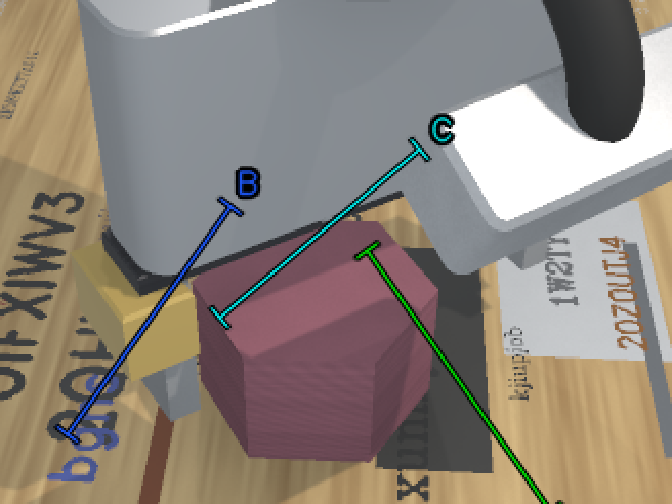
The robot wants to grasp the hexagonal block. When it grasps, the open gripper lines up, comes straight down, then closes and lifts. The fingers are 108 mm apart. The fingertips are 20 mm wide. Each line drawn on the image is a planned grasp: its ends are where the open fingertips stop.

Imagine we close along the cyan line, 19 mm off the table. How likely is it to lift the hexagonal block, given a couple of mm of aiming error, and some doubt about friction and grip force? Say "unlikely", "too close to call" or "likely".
unlikely
